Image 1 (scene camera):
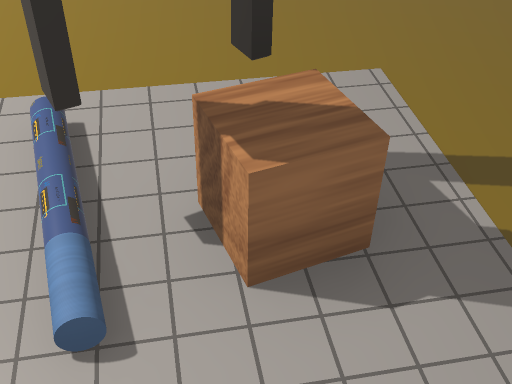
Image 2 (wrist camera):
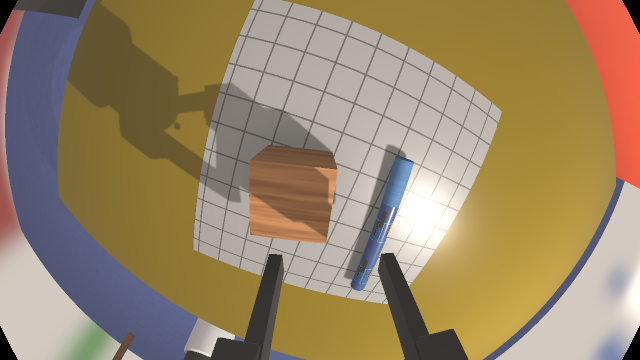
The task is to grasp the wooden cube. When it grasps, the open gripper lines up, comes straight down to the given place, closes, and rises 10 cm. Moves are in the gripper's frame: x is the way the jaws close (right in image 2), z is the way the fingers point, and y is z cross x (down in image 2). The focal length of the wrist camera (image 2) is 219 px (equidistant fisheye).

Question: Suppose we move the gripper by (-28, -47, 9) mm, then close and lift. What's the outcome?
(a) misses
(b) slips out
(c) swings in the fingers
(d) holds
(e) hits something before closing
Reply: d

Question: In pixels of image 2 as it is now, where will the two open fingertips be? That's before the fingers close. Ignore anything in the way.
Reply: (239, 196) and (343, 197)

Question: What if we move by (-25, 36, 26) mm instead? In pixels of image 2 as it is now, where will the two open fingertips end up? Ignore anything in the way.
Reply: (263, 272) and (339, 274)

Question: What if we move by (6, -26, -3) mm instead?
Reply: (289, 235) and (394, 233)

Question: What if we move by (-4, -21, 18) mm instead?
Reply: (278, 223) and (371, 223)

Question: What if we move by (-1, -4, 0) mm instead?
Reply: (280, 258) and (377, 257)

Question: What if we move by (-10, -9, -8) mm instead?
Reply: (266, 258) and (369, 259)

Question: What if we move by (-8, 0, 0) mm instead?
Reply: (272, 262) and (368, 262)

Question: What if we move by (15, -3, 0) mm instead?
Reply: (304, 260) and (399, 257)
